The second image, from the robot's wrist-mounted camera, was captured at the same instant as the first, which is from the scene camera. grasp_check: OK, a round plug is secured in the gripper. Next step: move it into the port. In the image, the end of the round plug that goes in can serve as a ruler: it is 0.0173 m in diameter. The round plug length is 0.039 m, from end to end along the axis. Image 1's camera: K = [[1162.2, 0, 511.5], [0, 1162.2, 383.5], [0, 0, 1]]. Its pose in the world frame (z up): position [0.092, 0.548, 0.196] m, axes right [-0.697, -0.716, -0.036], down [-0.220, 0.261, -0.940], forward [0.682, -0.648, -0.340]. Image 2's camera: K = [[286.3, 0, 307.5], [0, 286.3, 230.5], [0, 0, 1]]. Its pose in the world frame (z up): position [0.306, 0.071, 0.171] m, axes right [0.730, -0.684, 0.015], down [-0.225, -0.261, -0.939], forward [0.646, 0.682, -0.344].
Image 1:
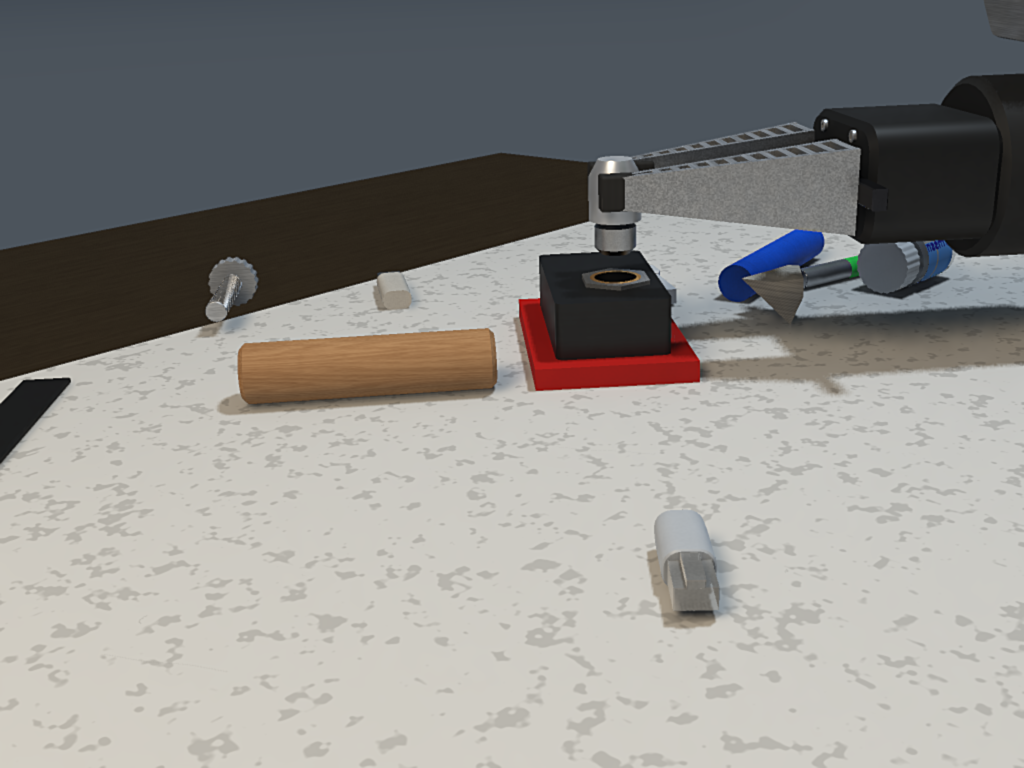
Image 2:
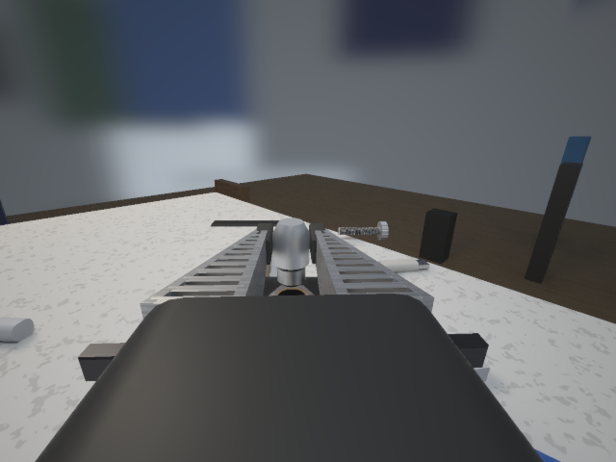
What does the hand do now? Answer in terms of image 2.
It's lined up and straight, so guide it straight in.
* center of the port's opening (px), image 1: [615, 277]
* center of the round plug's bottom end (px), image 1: [615, 252]
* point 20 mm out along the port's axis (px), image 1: [615, 230]
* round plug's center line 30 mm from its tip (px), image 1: [614, 180]
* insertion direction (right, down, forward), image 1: [0.04, 0.94, 0.34]
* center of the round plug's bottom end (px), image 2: [291, 281]
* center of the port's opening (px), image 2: [291, 296]
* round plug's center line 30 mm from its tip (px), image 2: [291, 236]
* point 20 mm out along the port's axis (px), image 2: [291, 268]
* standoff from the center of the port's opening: 10.5 mm
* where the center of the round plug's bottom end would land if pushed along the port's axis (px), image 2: [291, 296]
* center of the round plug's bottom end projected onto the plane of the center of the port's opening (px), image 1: [615, 277]
